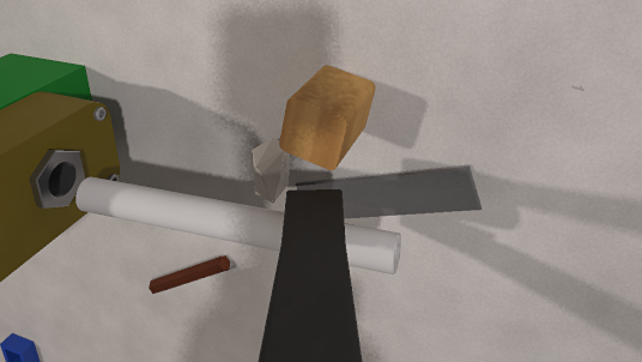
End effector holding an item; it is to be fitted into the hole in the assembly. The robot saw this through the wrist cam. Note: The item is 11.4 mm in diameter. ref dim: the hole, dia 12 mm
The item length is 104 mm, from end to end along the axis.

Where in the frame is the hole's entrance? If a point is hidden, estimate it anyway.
(62, 179)
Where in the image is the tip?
(87, 193)
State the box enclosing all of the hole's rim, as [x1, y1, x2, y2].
[48, 161, 76, 196]
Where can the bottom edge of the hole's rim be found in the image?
(56, 196)
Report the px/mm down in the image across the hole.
3.1
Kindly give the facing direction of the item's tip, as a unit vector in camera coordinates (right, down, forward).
[-0.95, -0.10, 0.30]
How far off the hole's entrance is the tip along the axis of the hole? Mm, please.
9.3 mm
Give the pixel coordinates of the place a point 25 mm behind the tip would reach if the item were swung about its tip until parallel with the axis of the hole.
(149, 210)
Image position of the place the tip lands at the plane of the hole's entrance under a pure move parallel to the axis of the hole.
(66, 188)
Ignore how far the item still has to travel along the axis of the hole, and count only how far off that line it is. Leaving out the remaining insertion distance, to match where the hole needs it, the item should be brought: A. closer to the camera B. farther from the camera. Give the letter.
A
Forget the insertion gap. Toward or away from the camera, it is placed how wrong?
Too far away from the camera
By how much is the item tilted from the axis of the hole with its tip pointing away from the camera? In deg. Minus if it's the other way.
-3
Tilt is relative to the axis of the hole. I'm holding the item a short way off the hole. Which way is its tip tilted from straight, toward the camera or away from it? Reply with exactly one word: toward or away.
toward
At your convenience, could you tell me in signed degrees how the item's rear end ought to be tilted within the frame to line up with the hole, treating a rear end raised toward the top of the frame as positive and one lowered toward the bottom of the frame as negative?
-3°
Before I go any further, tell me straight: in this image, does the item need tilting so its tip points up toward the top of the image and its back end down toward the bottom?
Yes
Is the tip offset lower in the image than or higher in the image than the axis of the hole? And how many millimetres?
lower, 2.5 mm
